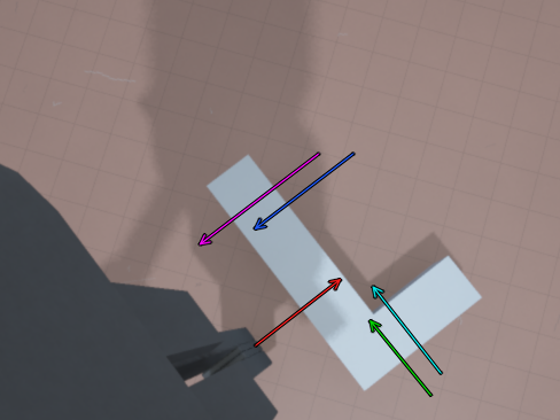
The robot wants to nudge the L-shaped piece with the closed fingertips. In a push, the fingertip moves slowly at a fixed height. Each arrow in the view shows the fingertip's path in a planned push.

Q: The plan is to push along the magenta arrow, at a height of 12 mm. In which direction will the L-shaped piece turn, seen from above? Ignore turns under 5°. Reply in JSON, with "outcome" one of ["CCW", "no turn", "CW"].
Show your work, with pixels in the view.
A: The push goes from [318, 153] to [200, 244].
In the view, it goes mostly left.
The center of mass is at [338, 282].
The push's line passes above the center of mass.
Pushing left, above the center of mass, turns it counterclockwise.
Answer: {"outcome": "CCW"}
